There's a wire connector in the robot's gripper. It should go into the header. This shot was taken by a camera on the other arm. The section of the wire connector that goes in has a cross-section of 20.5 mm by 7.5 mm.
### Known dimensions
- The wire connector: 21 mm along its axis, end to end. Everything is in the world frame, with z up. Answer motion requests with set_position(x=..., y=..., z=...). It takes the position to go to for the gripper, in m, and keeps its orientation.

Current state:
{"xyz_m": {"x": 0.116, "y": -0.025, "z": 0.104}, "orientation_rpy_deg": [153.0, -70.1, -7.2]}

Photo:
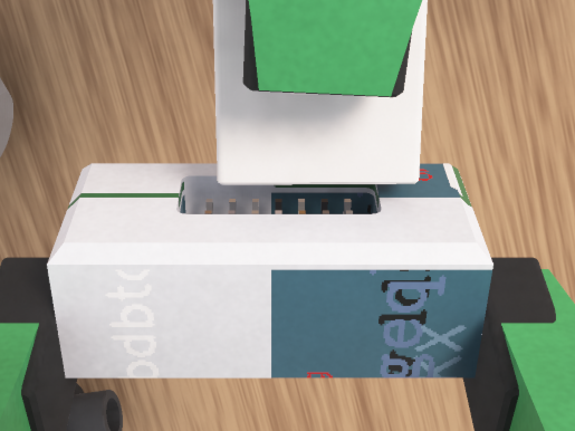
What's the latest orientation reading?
[153.0, -70.1, -7.2]
